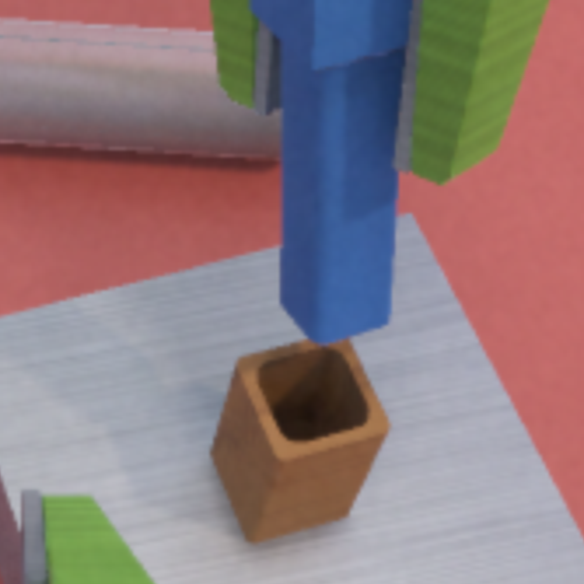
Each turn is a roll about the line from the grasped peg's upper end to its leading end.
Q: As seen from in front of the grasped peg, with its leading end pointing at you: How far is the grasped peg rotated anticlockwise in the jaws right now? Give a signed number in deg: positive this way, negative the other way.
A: 24

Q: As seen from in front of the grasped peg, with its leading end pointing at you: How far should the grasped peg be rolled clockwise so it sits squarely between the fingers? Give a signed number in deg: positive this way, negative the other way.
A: 24
